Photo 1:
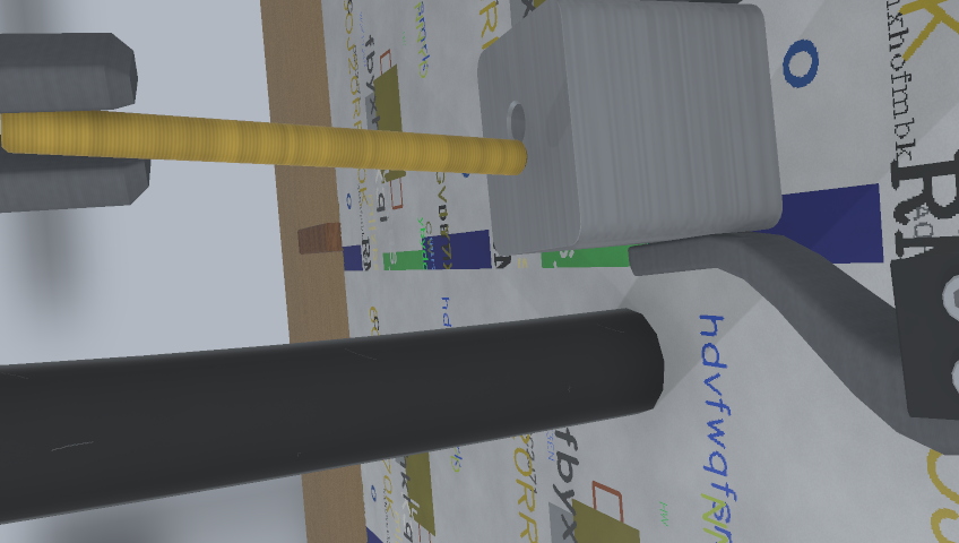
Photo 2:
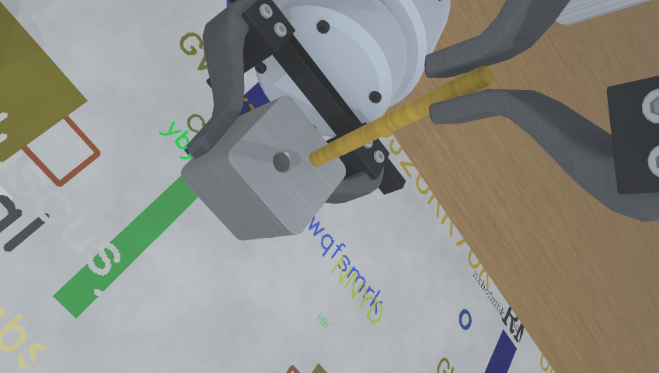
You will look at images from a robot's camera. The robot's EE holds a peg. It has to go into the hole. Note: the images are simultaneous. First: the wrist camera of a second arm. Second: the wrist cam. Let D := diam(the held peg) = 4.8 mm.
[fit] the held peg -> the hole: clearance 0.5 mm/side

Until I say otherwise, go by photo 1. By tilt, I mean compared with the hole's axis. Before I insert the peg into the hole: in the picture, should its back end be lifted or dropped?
Dropped

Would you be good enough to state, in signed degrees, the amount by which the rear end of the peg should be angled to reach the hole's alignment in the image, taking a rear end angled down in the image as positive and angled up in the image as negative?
+5°

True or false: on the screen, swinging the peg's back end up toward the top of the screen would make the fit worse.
True

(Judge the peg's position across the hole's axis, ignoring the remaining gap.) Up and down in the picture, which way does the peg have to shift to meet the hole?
Up

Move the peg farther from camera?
Yes

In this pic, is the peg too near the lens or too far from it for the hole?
Too near

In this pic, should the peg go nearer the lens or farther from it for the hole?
Farther

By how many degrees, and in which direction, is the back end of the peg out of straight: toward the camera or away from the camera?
8°, toward the camera

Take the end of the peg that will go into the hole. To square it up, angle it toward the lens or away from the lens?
Toward the lens
